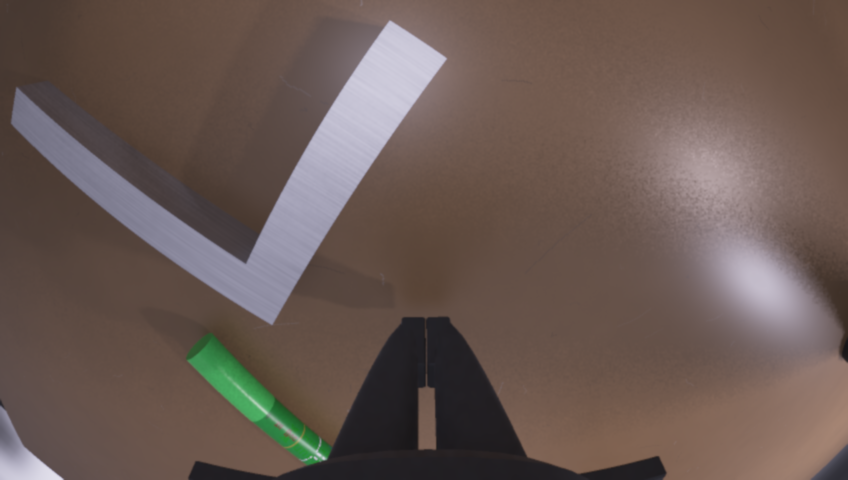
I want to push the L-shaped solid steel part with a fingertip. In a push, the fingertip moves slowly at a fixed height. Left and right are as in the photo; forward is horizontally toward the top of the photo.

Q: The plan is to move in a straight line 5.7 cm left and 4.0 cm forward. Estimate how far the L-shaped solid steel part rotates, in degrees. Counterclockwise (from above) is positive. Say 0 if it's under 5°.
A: 0
